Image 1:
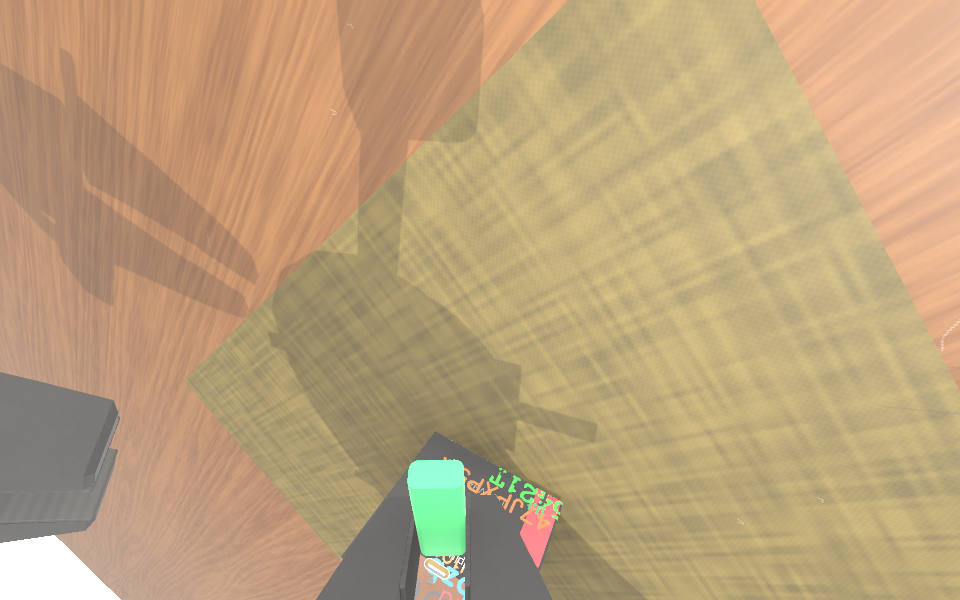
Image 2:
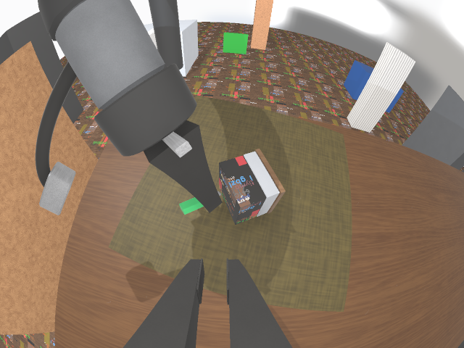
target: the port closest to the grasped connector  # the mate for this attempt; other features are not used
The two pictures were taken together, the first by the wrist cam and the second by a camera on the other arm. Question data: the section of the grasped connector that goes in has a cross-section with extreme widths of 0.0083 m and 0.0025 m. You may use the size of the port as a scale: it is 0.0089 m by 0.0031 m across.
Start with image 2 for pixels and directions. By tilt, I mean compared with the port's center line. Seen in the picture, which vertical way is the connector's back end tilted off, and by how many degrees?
Down, 4.5°
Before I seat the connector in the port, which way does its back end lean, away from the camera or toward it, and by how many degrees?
Toward the camera, by 10.8 degrees.
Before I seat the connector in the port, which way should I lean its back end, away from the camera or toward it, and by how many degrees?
Away from the camera, by 10.8 degrees.
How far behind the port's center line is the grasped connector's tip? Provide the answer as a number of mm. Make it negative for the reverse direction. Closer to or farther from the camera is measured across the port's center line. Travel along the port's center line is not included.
+1.2
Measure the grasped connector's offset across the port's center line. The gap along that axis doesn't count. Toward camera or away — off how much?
1.2 mm away from the camera.
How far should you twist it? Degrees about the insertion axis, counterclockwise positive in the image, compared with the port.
-27.6
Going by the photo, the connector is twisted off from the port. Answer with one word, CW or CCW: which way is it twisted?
CCW
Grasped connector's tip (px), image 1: (445,552)
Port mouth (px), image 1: (436,568)
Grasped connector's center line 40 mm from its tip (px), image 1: (437,488)
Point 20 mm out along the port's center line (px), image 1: (445,539)
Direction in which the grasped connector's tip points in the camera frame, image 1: [0.00, 0.78, 0.62]
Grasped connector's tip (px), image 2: (219,192)
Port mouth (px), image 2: (228,190)
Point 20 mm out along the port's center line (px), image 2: (212,195)
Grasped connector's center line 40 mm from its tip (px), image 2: (187,206)
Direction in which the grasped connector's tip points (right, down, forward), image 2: [0.84, -0.35, 0.42]
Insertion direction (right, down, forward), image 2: [0.92, -0.30, 0.24]
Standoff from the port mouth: 10.8 mm
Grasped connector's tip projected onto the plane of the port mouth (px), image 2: (228,189)
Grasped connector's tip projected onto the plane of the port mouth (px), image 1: (440,567)
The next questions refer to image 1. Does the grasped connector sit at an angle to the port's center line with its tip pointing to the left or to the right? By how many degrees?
Right, 10.1°
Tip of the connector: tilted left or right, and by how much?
Right by 10.1°
